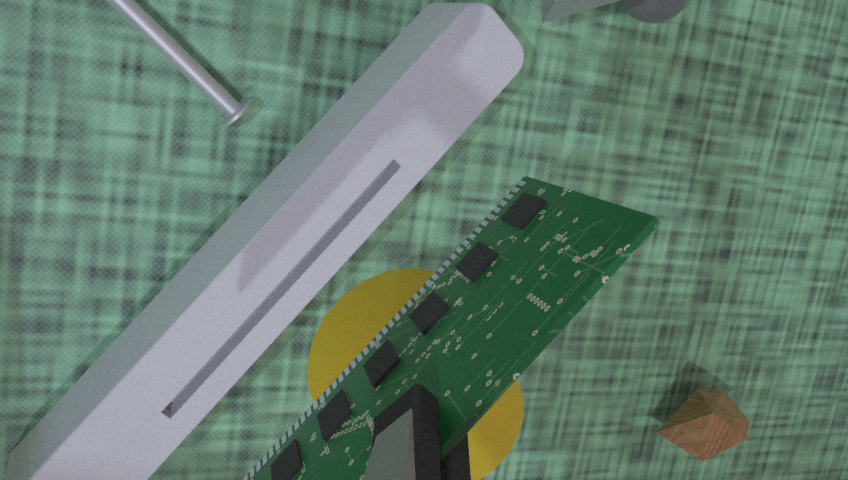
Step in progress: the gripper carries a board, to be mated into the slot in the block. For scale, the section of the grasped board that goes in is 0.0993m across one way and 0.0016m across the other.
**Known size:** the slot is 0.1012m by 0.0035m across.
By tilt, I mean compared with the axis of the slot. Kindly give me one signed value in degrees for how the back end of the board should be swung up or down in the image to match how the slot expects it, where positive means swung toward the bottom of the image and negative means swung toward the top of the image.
+5°

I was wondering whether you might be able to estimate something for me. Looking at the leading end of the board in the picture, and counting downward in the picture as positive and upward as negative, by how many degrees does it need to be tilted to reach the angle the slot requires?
-5°

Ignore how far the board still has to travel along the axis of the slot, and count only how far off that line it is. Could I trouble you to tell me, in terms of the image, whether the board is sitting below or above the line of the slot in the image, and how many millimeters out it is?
Above, 9.7 mm

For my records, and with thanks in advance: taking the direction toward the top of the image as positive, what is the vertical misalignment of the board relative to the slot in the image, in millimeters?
+9.7 mm

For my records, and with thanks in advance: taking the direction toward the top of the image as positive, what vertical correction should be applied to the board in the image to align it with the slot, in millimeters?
-9.7 mm

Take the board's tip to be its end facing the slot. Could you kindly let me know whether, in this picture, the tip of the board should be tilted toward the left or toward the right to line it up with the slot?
The tip should be tilted toward the left.

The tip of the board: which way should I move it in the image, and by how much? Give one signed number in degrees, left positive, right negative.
9°

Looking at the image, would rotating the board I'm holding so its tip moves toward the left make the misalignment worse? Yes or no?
No

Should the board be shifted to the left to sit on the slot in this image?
Yes
